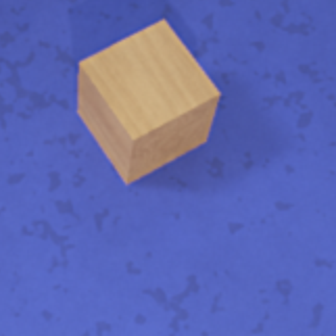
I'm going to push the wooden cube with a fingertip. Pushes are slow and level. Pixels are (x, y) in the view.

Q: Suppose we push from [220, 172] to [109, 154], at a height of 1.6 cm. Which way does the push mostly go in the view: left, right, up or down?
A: left

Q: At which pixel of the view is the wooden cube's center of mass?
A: [145, 103]

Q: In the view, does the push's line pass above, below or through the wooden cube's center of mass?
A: Below it

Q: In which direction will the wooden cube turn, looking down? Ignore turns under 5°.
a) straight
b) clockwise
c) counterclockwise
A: b
